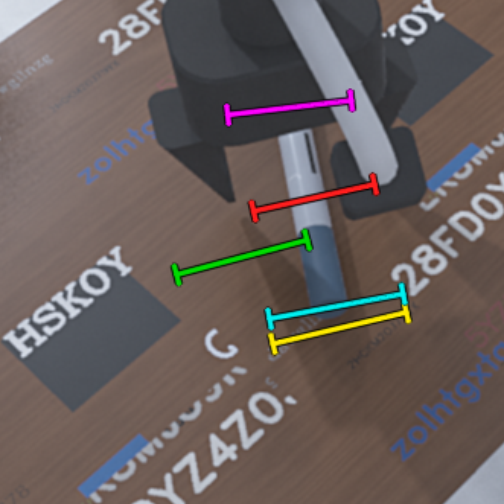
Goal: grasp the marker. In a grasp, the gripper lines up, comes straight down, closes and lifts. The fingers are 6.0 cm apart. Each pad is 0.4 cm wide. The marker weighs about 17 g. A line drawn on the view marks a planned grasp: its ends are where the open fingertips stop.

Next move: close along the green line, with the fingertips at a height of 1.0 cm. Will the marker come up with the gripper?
No
